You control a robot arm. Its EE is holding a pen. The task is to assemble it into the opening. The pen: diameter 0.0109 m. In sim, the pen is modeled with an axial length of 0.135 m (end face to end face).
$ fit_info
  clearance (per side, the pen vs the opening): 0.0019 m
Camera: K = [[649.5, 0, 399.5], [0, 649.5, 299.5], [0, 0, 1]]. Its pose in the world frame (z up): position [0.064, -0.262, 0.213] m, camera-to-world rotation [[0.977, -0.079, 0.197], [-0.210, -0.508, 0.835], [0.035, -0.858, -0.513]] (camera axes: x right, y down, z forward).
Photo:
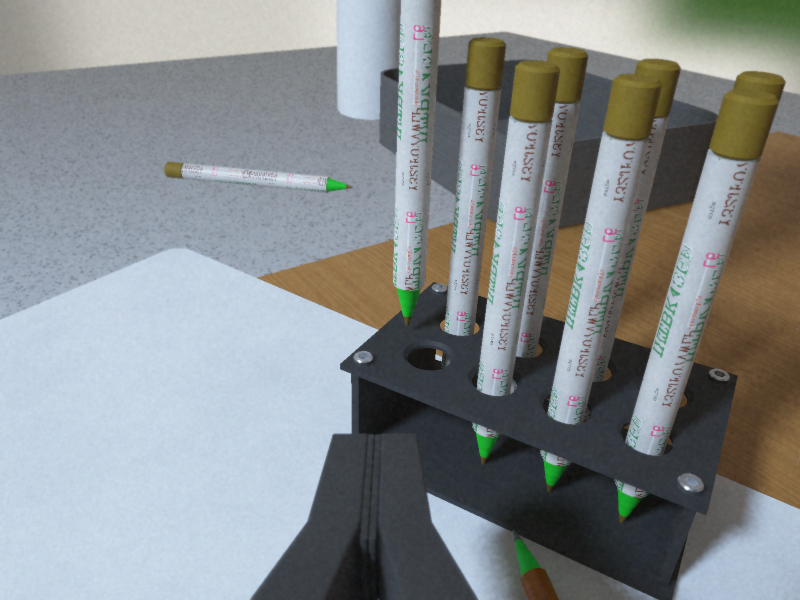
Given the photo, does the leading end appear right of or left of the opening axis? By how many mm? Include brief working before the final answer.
Leading end at (407, 324), opening at (428, 354)
Gap along the axis ≈ 3.2 mm
Pushed straight in, it lands at (406, 332)
Its miss has a component of 23.4 px left
Scale that way ≈ 2.88 px/mm
Offset = 23.4 / 2.88 = 8.1 mm
Answer: left, 8.1 mm
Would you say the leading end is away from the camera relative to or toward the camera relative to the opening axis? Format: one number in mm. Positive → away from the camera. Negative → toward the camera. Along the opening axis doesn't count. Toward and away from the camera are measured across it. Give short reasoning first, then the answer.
Leading end at (407, 324), opening at (428, 354)
Gap along the axis ≈ 3.2 mm
Pushed straight in, it lands at (406, 332)
Its miss has a component of 21.0 px away from the camera
Scale that way ≈ 1.64 px/mm
Offset = 21.0 / 1.64 = 12.8 mm
Answer: 12.8
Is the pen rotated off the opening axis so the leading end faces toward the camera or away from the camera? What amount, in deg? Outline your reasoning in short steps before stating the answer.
Leading end at (407, 324)
50 mm back along its center line: (413, 191)
If it were straight, that would be at (413, 191)
The difference has a component of 0.1 px toward the camera
At about 1.18 px/mm, that's 0.1 / 1.18 = 0.1 mm
Its top leans asin(0.1 / 50) = 0° that way
Answer: 0°
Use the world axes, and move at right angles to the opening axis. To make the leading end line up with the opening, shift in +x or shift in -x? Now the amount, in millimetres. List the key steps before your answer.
Move right ≈ 8.1 mm, along [0.96, -0.26, 0.00]
Move away from the camera ≈ -12.8 mm, along [0.26, 0.96, 0.00]
x: 8.1 × 0.96 + -12.8 × 0.26 = 4.4 mm
Answer: +x, 4.4 mm
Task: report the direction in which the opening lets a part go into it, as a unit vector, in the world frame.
[0.00, 0.00, -1.00]
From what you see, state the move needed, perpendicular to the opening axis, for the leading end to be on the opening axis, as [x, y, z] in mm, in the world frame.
[4.4, -14.5, 0.0]
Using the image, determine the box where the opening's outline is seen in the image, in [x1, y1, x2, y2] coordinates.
[407, 342, 450, 368]
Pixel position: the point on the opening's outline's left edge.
(407, 353)
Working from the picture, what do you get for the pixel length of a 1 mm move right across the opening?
3.0
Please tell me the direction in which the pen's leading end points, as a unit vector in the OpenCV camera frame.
[-0.03, 0.86, 0.51]
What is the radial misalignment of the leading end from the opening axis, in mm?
15.2 mm
